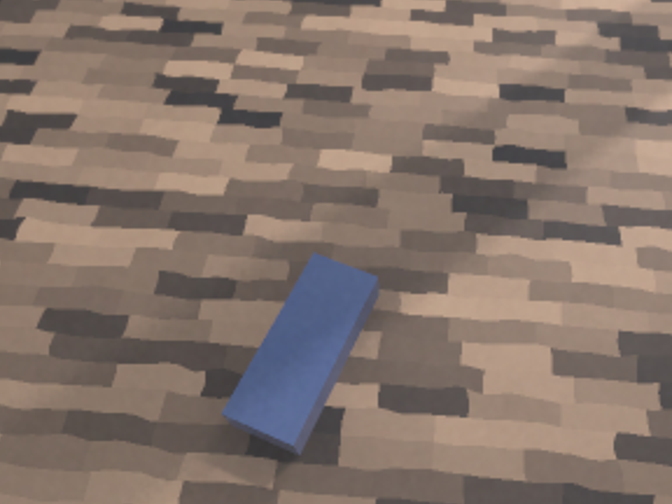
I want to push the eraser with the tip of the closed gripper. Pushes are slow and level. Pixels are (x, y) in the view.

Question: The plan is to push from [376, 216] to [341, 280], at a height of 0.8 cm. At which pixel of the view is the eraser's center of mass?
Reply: [307, 348]

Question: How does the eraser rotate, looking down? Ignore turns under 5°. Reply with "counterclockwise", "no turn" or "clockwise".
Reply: no turn
